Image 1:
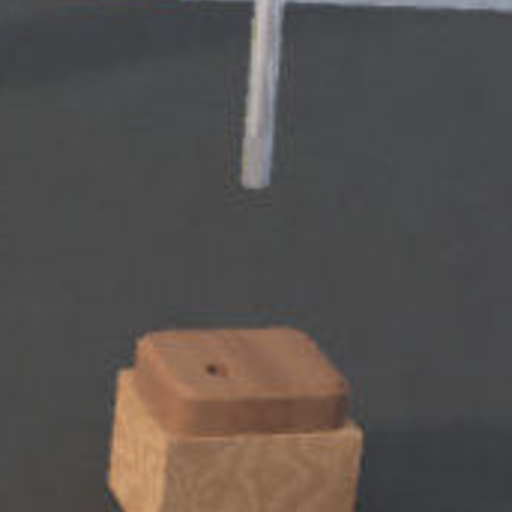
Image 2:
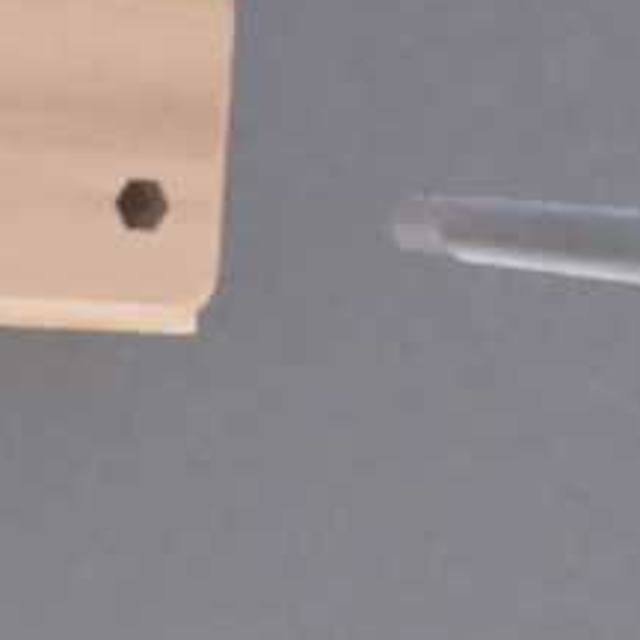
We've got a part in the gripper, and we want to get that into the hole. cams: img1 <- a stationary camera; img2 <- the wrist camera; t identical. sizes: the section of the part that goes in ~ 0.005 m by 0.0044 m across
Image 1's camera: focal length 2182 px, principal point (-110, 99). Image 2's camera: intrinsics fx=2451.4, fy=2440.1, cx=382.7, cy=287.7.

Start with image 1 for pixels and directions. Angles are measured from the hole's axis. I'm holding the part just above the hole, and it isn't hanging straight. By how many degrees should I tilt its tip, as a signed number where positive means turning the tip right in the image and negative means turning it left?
-1.8°
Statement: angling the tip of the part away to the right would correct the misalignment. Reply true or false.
false
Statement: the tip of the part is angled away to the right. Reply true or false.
true
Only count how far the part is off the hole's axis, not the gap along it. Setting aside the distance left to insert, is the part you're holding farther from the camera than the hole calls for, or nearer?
Nearer
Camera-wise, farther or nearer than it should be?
Nearer
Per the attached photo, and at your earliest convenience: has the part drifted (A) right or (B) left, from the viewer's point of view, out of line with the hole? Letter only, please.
A
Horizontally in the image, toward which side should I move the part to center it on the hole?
The left.
